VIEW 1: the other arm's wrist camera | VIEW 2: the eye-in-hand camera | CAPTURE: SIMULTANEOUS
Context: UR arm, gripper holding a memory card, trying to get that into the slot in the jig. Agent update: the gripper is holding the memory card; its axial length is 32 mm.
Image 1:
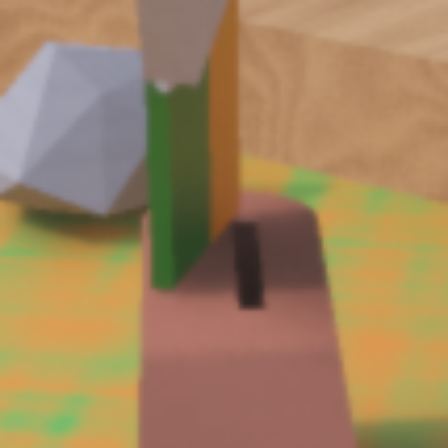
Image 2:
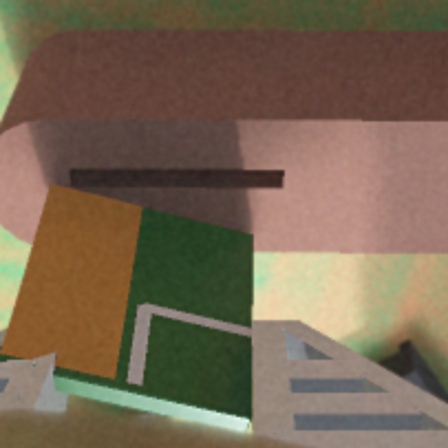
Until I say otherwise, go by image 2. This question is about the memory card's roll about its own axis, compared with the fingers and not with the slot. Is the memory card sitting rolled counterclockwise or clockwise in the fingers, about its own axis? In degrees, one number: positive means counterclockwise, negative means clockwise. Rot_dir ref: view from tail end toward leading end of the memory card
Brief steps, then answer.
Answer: Across its leading end, its midline runs from (49, 190) to (251, 240)
Square in the fingers, that would run from (47, 215) to (255, 216)
So it's rolled about 16° clockwise
Answer: -16
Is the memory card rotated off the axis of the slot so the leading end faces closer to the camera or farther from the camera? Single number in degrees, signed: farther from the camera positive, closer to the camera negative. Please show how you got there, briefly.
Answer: If it were straight, the memory card would be seen about 31° from end-on
It's seen about 32° from end-on
Its tail end leans 32 - 31 = 1° farther from the camera, so its leading end points closer to the camera
Answer: -1
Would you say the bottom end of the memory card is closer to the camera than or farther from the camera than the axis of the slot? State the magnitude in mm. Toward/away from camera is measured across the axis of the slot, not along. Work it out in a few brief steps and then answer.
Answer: Image 2: leading end at (151, 215), slot at (176, 178)
Image 1: leading end at (197, 248), slot at (247, 263)
Let g be the gap along the axis, d the offset away from image 2's camera, and s the offset to the right in image 2
s ≈ -2.3 mm
In image 2 it looks 4.6 mm out along the axis: 0.48 g + 0.88 d + 0.02 s = 4.6
In image 1 it looks 1.4 mm out along the axis: 0.94 g + 0.04 d - 0.33 s = 1.4
Solving: g = 0.5 mm, d = 5.0 mm
Answer: farther, 5.0 mm
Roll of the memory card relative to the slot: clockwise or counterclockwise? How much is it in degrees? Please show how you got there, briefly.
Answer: Across its leading end, its midline runs from (49, 190) to (251, 240)
Matched to the slot, that would run from (48, 215) to (255, 216)
So it's rolled about 16° clockwise
Answer: clockwise, 16°
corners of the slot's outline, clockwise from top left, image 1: (231, 222), (256, 222), (265, 309), (238, 309)
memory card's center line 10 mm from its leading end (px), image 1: (195, 145)
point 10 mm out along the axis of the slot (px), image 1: (248, 159)
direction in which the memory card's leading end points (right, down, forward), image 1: [0.03, 0.88, 0.47]
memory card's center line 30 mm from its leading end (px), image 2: (126, 384)
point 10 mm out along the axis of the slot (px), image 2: (171, 223)
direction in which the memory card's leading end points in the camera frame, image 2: [0.01, -0.59, 0.80]
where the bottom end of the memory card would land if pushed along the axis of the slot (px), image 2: (151, 213)
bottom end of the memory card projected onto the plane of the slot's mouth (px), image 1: (197, 253)
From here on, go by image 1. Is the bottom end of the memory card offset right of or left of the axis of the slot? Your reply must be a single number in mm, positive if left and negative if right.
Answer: 4.7
